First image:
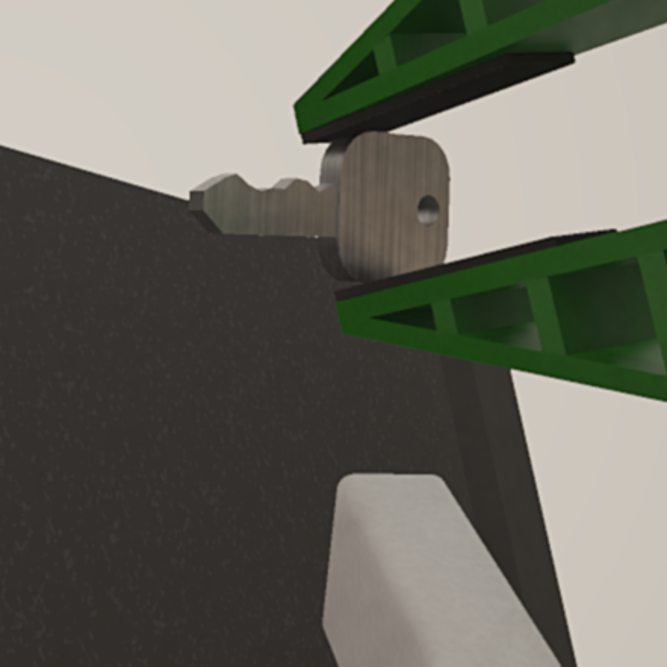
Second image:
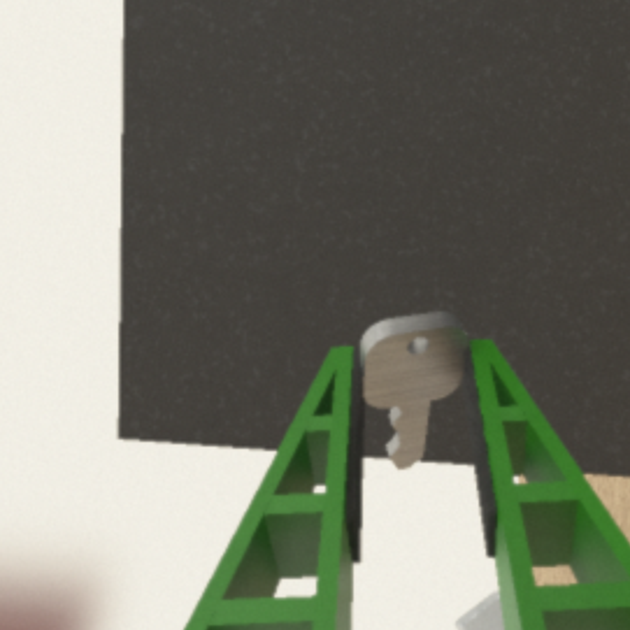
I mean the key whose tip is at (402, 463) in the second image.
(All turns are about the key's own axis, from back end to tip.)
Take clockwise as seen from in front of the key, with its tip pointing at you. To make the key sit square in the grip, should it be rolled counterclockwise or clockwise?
Counterclockwise
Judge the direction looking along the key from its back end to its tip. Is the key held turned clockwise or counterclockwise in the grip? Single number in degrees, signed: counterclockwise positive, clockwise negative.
+13
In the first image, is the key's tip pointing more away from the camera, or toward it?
Toward
